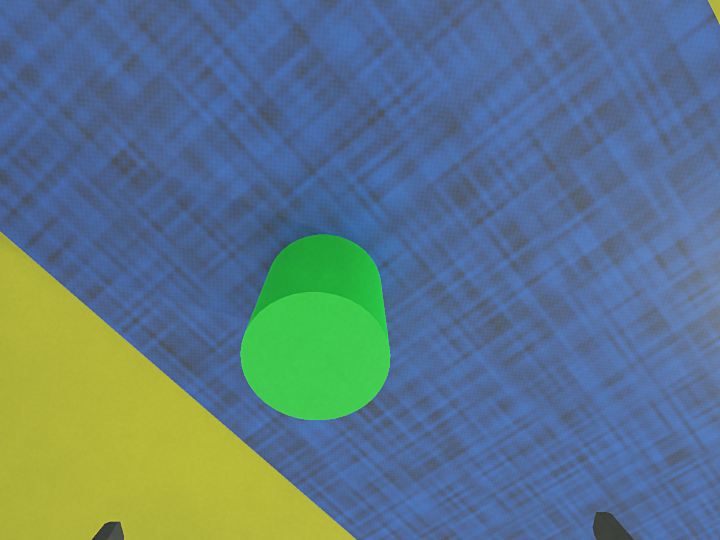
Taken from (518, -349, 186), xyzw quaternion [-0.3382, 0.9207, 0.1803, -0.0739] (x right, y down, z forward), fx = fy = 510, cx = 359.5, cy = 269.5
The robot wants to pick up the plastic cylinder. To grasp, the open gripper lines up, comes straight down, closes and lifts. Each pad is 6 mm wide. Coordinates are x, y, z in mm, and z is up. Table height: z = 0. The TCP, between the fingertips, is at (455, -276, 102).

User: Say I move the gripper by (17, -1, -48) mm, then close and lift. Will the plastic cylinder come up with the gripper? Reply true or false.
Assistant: false
